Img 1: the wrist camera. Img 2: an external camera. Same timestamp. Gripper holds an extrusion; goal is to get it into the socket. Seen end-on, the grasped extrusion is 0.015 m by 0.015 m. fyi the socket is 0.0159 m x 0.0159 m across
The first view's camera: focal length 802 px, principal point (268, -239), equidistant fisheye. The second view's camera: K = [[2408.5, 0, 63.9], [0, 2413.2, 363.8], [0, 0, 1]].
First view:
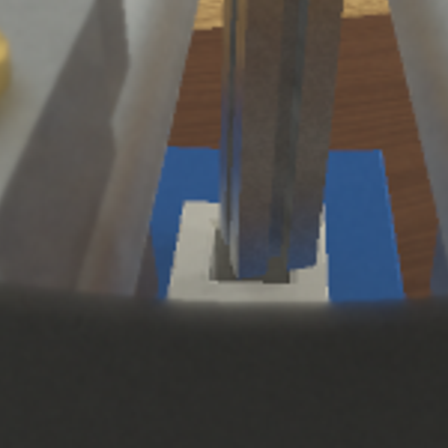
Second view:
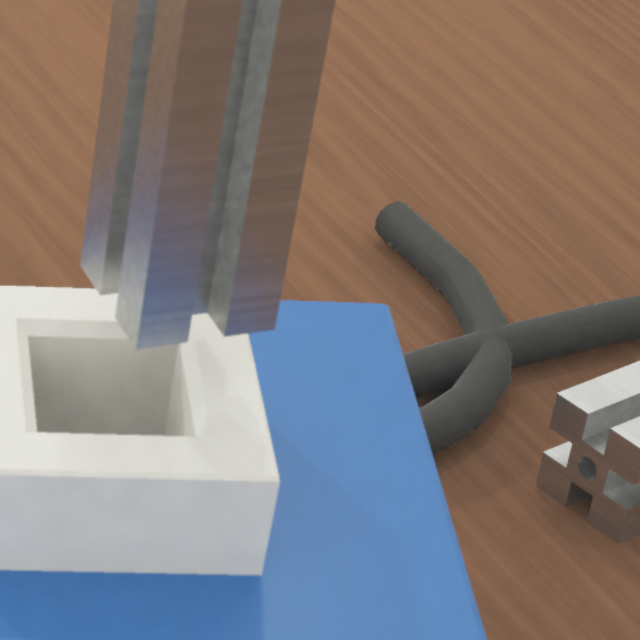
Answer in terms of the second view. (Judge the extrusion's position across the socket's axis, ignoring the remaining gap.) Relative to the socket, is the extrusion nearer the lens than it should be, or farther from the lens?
Farther
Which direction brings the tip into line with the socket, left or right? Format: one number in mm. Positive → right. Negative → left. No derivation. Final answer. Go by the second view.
-5
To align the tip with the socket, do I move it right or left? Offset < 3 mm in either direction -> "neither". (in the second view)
Left
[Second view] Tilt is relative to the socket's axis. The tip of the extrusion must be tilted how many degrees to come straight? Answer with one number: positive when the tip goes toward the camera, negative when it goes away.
-2°
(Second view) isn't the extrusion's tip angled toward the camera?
yes
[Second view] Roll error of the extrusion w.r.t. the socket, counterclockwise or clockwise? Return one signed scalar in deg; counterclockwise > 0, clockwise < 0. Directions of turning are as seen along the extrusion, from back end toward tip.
17
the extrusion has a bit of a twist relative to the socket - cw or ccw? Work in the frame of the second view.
ccw
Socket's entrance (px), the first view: (250, 250)
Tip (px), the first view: (265, 246)
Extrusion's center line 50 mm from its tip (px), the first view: (279, 30)
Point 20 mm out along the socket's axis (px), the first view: (249, 180)
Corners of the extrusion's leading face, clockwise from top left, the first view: (218, 225), (292, 214), (315, 266), (236, 279)
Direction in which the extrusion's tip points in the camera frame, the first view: [-0.04, 0.98, 0.20]
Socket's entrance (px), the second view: (111, 376)
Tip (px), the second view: (176, 297)
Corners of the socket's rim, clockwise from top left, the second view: (28, 325), (180, 330), (198, 428), (38, 424)
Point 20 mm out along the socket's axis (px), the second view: (133, 212)
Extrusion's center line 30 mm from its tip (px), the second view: (217, 31)
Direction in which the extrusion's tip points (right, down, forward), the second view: [-0.10, 0.81, 0.58]
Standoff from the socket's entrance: 8 mm
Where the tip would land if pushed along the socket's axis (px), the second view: (166, 358)
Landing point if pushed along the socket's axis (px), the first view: (265, 272)
